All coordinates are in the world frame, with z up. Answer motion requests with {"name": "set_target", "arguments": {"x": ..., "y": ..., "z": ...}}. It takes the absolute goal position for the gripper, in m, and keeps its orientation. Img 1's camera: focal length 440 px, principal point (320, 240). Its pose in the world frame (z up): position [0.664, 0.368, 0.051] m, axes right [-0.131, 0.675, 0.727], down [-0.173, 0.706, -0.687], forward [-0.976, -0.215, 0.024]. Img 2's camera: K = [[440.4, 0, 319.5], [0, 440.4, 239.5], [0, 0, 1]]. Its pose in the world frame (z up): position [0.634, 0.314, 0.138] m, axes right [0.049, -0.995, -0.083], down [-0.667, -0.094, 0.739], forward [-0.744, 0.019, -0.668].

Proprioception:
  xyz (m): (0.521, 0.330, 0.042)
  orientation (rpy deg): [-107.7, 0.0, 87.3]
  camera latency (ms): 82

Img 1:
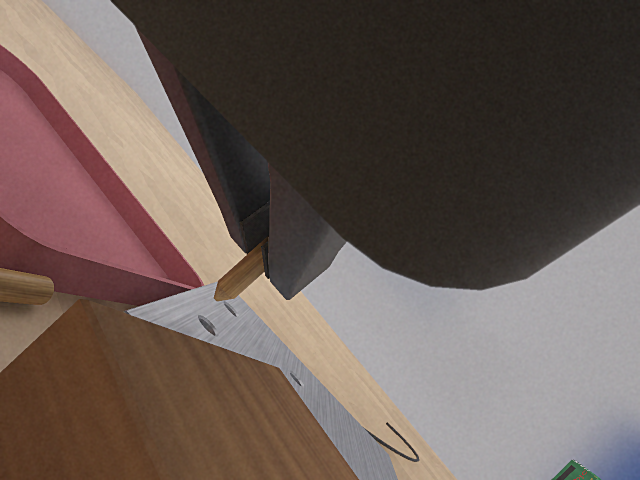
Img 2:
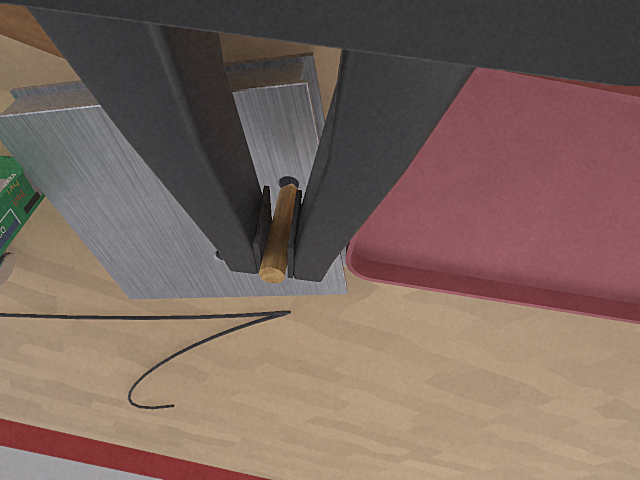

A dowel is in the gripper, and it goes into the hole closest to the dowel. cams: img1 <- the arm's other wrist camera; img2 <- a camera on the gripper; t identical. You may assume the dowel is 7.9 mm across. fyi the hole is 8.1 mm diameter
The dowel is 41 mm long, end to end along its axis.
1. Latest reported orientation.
[-107.7, 0.0, 87.3]

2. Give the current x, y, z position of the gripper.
(0.521, 0.330, 0.042)
